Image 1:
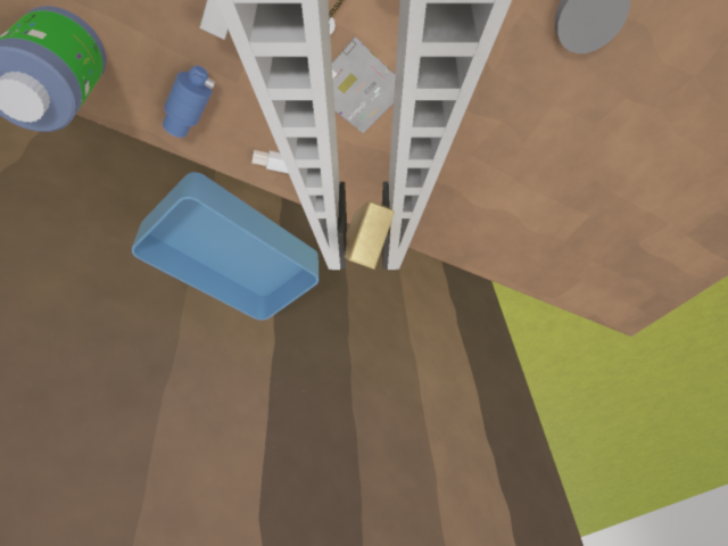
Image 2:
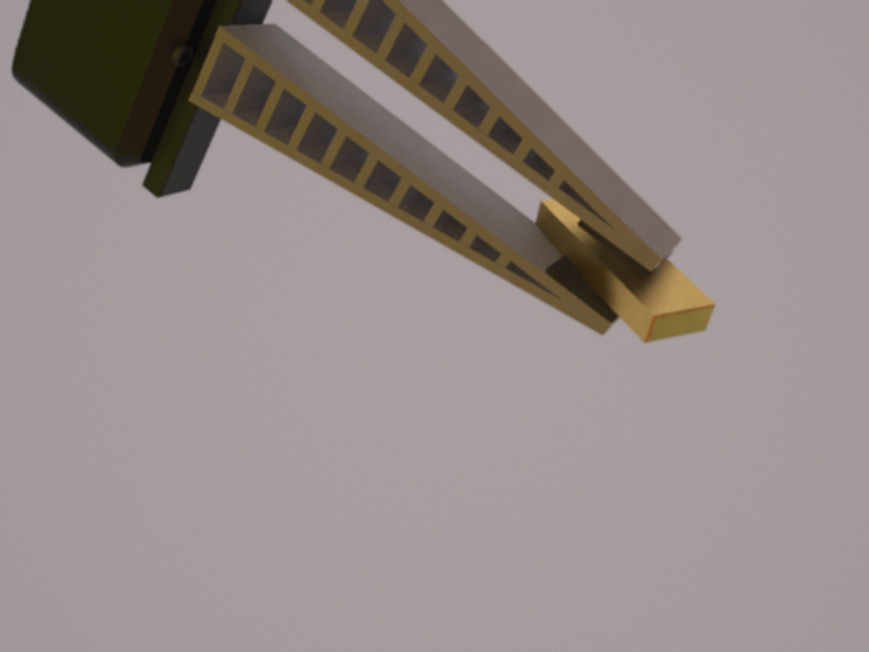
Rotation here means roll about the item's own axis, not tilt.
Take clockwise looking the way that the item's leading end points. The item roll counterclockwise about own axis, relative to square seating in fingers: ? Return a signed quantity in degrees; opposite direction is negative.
-19
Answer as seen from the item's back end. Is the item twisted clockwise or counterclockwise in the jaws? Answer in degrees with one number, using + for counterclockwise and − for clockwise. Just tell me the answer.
-19
